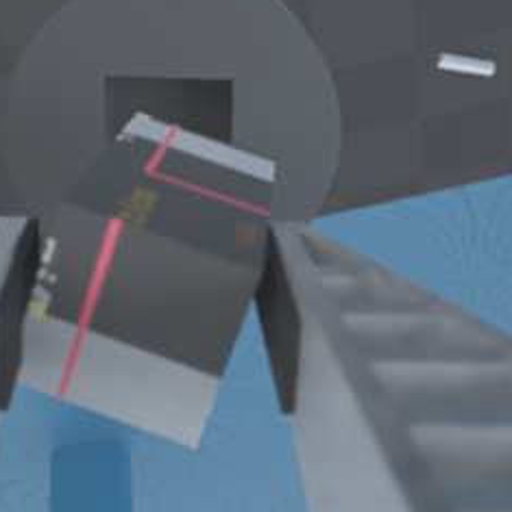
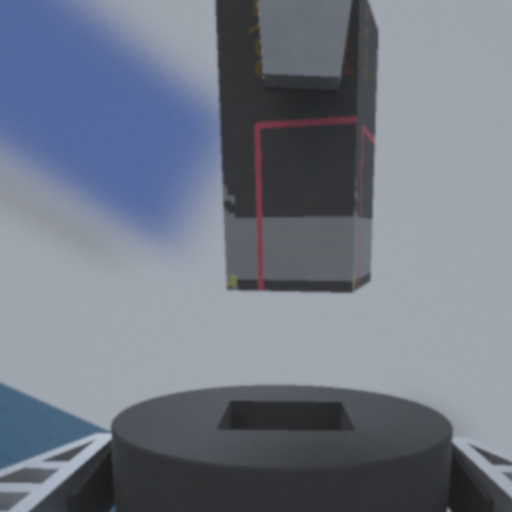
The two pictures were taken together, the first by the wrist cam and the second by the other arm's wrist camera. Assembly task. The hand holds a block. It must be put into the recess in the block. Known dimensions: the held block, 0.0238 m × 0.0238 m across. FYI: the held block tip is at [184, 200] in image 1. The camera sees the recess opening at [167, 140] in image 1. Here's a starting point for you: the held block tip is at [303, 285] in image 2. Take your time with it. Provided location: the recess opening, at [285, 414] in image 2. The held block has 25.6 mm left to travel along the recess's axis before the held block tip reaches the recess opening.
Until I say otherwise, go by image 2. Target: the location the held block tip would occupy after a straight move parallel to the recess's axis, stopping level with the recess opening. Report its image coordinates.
[301, 409]
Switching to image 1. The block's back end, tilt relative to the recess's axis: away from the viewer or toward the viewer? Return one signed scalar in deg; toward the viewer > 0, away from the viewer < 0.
1
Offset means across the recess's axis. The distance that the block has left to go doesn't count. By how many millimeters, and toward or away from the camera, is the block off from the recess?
2.7 mm away from the camera.
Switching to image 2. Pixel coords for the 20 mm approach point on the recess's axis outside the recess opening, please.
[287, 314]
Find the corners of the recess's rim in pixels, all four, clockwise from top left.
[230, 400], [341, 401], [355, 431], [216, 429]
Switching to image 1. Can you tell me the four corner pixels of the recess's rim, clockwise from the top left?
[104, 75], [234, 79], [228, 202], [103, 197]
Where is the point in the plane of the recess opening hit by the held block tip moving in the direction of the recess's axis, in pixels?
[189, 157]
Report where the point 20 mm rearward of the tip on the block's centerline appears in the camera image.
[166, 242]
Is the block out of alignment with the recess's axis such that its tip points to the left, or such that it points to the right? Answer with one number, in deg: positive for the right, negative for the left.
6
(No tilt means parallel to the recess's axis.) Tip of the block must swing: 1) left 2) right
1
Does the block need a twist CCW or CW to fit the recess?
It needs a 16° twist CCW.
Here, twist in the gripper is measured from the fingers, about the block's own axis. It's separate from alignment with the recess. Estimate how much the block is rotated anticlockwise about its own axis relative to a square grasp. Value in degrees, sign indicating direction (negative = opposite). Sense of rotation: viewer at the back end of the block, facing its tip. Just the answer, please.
-16
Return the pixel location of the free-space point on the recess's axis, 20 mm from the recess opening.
[160, 170]
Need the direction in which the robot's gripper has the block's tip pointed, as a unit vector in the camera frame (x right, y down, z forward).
[0.15, -0.24, 0.96]
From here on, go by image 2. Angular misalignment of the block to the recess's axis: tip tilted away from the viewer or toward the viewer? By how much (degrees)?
5 degrees away
